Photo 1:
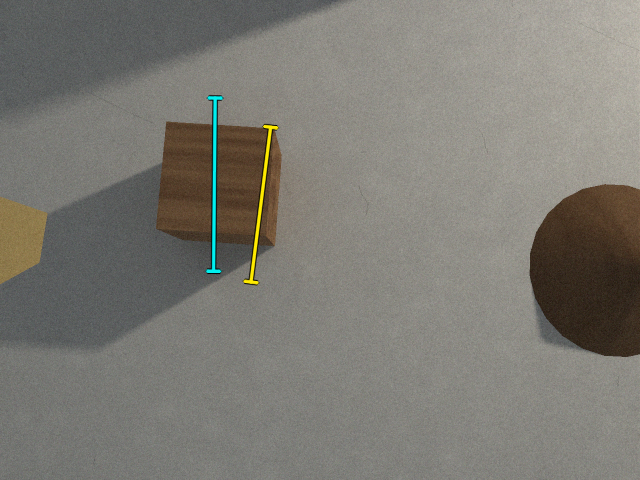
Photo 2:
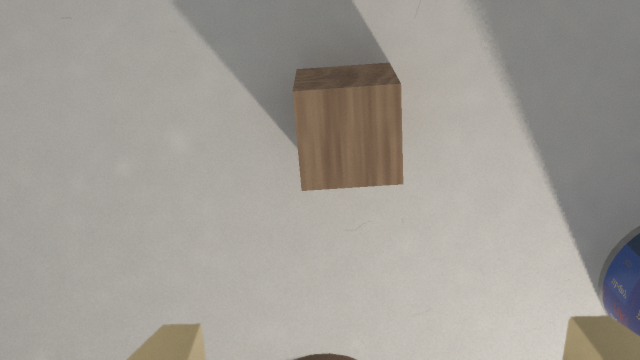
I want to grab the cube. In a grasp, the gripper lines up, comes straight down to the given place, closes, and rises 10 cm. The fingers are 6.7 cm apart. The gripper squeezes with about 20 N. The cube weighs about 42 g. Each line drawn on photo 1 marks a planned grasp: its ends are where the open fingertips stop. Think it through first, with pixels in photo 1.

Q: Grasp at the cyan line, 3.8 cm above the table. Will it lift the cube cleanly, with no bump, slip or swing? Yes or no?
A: Open fingertips: [215, 97] and [213, 271]
Way in: clear.
The fingers overlap it by 0.3 cm from their tips.
Width at the pads: 4.1 cm
Once gripped, the pads press on it head-on.
Weight: about 42 g
Center of mass: [224, 188], 0.1 cm horizontally from the middle of where it's gripped
The pads can hold that.
Answer: Yes
